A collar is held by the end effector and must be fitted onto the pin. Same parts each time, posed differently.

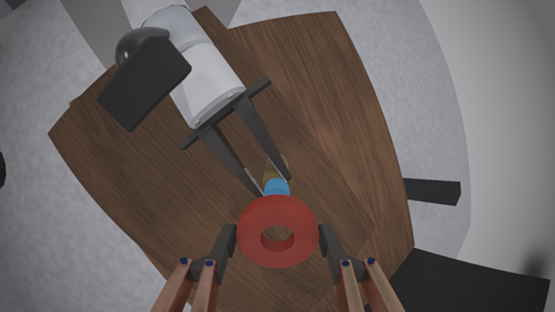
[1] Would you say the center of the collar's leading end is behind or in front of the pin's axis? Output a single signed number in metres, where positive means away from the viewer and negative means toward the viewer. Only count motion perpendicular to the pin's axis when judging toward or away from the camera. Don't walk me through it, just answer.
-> 0.0164
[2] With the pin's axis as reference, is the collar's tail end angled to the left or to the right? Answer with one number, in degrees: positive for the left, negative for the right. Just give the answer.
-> -0.1
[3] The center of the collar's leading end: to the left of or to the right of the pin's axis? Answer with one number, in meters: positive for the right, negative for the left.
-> 0.0007
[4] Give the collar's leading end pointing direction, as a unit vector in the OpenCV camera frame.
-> [0.00, -0.25, 0.97]

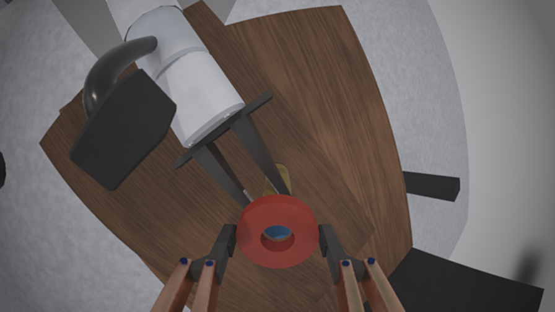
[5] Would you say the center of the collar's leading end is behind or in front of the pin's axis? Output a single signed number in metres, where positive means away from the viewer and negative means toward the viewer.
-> 0.0000
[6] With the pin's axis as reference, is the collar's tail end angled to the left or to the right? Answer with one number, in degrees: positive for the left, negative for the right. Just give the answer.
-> 0.0
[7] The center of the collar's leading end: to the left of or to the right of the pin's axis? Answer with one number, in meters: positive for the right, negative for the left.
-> 0.0000
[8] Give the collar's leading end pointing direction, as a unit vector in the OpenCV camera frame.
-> [0.00, -0.25, 0.97]
